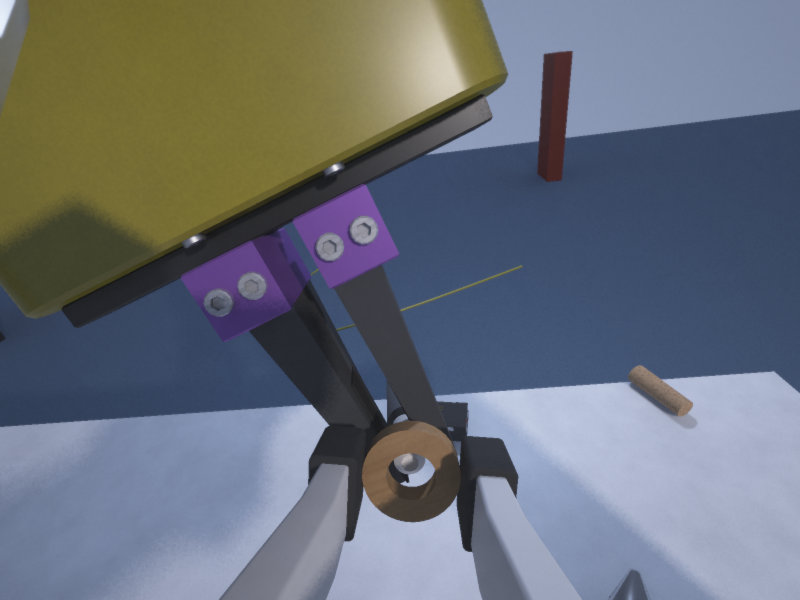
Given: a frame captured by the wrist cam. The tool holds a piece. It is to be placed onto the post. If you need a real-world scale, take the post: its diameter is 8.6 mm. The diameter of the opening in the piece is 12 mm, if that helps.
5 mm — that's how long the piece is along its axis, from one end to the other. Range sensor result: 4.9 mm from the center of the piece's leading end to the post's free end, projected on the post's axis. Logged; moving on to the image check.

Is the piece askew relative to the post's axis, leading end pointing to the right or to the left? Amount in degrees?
right, 5°
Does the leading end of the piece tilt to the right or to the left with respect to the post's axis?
right
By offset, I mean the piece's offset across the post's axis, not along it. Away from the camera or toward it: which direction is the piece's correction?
Away from the camera.
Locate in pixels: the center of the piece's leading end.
(411, 464)
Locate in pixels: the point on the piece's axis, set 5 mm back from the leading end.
(411, 475)
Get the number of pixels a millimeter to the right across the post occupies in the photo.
3.8
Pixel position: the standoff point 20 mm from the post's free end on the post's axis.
(416, 513)
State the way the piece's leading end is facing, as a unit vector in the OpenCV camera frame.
[0.05, -0.13, 0.99]
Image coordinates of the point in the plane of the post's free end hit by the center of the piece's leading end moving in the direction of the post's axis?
(410, 454)
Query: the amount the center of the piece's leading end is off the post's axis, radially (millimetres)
2.5 mm
